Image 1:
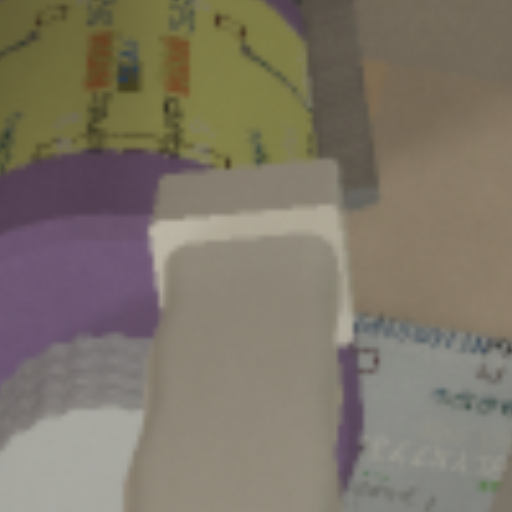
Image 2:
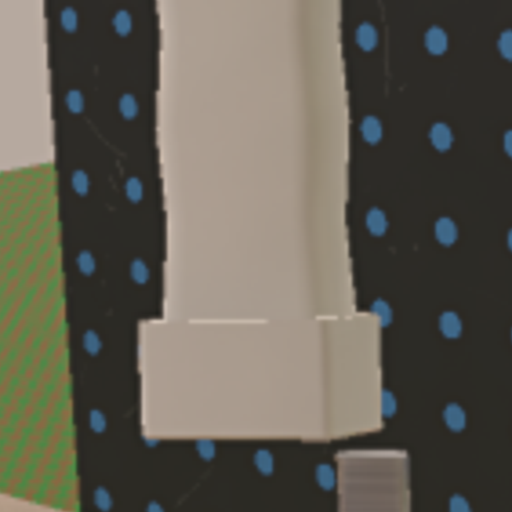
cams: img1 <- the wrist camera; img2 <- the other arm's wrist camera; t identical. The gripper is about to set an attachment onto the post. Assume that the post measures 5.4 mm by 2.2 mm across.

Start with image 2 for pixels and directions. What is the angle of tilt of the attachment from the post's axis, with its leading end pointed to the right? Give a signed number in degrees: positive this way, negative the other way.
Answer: -1
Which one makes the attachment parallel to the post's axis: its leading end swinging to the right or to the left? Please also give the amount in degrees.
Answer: right, 1°
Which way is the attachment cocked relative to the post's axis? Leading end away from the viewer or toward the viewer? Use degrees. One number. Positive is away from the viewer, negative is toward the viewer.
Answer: -10
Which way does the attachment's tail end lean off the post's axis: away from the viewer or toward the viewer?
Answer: away
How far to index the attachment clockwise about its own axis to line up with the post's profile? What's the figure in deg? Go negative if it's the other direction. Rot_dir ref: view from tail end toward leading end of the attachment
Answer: -11
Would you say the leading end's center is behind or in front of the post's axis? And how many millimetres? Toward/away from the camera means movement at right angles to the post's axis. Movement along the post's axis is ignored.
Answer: behind, 2.0 mm
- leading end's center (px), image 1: (256, 231)
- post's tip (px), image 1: (350, 201)
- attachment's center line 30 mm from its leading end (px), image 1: (240, 426)
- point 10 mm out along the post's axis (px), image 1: (358, 274)
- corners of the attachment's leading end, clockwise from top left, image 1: (158, 173), (338, 156), (354, 289), (176, 305)
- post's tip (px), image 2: (371, 454)
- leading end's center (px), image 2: (262, 434)
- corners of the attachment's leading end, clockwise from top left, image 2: (139, 438), (198, 427), (385, 429), (332, 440)
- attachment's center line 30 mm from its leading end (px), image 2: (249, 53)
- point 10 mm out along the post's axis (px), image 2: (365, 328)
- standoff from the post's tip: 1.5 mm
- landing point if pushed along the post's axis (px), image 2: (263, 452)
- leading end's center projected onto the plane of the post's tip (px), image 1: (256, 221)
